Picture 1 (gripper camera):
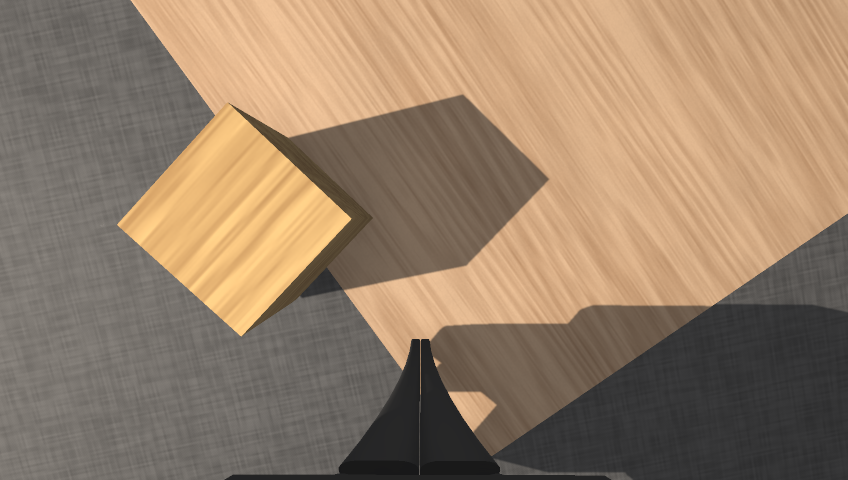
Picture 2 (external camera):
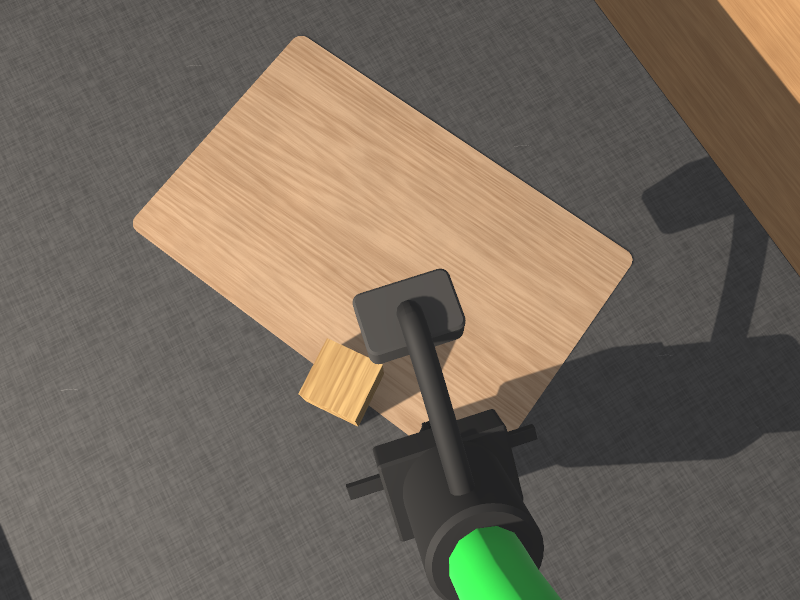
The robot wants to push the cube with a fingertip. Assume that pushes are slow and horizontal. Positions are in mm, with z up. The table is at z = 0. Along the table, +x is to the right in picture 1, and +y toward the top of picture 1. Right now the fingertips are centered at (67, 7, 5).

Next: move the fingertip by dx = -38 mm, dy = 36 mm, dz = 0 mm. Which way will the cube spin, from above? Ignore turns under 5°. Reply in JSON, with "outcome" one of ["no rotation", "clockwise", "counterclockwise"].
{"outcome": "no rotation"}
